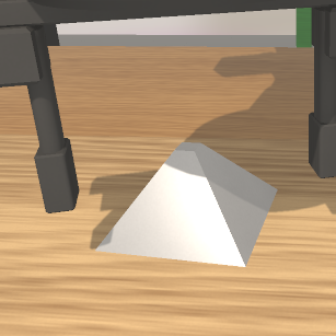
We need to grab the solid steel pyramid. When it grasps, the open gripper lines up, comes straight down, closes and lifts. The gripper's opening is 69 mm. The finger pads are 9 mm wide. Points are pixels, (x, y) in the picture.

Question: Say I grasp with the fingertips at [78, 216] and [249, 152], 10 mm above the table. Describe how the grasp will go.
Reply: It slips out of the fingers as they lift.
